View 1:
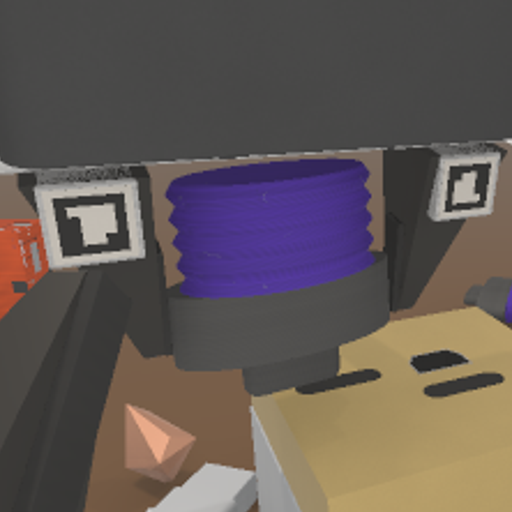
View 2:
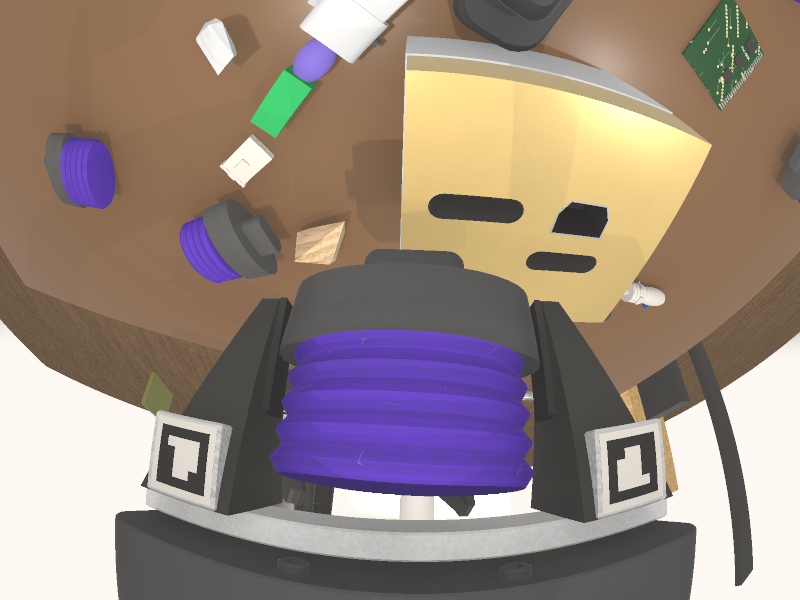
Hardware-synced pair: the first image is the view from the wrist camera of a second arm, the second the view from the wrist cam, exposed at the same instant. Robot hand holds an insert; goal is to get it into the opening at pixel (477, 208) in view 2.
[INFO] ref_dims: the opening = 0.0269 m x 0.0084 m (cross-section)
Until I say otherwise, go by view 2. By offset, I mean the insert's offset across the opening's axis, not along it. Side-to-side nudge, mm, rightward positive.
18.5 mm

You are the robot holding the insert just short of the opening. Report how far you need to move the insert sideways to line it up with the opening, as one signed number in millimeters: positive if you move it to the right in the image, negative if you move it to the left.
+18.5 mm

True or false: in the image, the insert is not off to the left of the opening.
False

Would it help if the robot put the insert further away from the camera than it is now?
No

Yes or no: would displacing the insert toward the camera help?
Yes

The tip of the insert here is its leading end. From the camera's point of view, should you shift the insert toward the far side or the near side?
The near side

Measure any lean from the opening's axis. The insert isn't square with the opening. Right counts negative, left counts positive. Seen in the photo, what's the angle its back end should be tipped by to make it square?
-2°

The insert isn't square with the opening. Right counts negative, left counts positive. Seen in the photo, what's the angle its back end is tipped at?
2°

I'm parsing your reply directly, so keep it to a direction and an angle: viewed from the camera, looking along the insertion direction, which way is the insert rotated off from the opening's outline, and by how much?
counterclockwise 2°
